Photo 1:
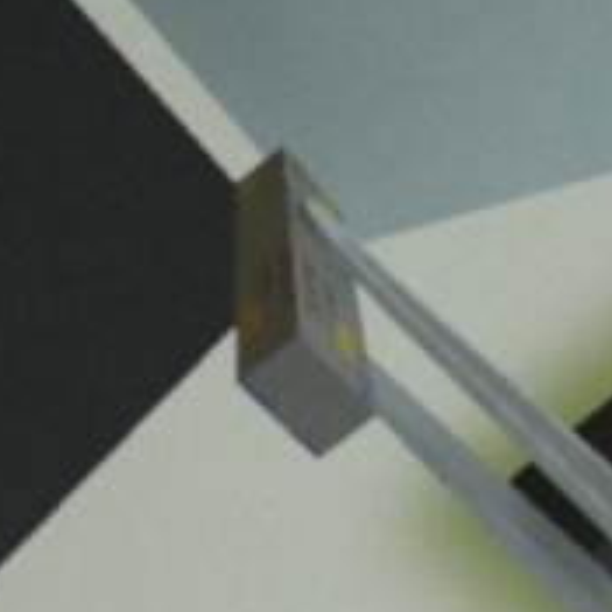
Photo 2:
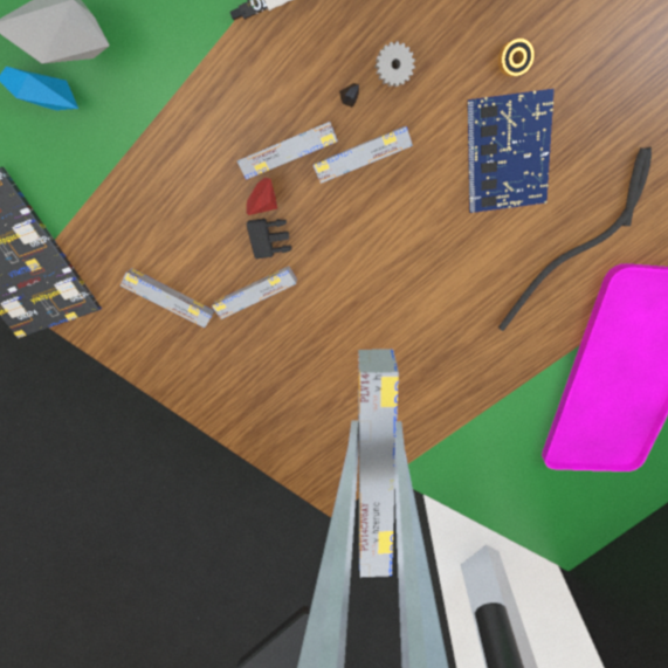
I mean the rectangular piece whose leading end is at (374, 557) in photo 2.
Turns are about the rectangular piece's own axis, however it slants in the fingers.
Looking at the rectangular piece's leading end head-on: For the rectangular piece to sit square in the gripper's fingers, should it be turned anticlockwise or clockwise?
anticlockwise
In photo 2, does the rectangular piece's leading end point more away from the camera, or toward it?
away
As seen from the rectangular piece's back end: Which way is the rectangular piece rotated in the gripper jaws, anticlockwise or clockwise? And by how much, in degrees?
anticlockwise, 4°
